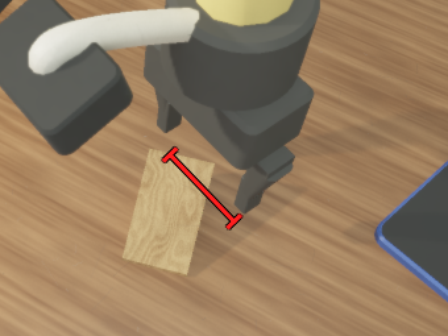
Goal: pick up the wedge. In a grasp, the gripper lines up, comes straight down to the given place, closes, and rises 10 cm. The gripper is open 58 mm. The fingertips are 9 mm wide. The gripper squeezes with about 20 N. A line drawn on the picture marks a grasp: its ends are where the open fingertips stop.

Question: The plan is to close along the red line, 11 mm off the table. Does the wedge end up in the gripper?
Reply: No
